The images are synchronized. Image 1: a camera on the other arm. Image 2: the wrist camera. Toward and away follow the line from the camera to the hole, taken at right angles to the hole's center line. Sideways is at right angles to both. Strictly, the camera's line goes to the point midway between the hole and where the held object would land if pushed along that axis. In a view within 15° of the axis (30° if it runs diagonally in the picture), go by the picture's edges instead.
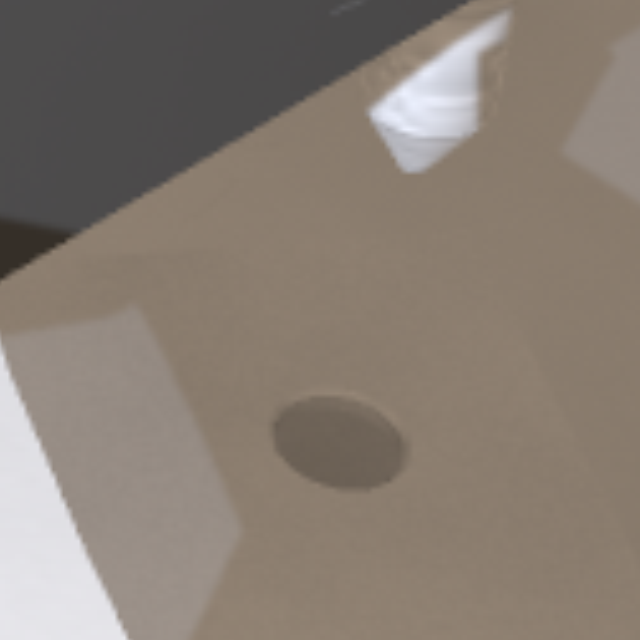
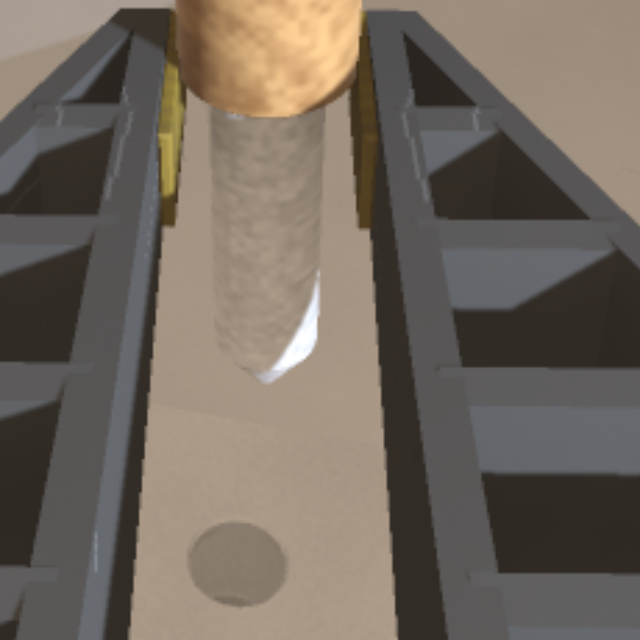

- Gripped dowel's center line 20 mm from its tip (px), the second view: (266, 228)

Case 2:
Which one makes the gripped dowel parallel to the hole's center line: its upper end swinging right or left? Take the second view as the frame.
Right

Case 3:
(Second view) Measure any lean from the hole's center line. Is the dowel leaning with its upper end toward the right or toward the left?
Its upper end is leaning toward the left.
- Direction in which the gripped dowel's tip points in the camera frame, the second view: [0.00, 0.84, 0.54]
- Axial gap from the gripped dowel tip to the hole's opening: 30.6 mm
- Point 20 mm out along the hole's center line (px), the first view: (386, 264)
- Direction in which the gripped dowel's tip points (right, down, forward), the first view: [0.00, 0.81, 0.59]
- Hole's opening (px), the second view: (238, 560)
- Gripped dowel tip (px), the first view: (413, 165)
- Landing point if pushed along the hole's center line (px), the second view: (238, 560)

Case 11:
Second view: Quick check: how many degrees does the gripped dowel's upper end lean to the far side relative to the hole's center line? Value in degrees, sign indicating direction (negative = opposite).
-1
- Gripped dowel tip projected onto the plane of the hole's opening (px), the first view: (341, 438)
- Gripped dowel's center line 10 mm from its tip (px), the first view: (434, 57)
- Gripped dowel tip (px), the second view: (265, 374)
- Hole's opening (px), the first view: (340, 438)
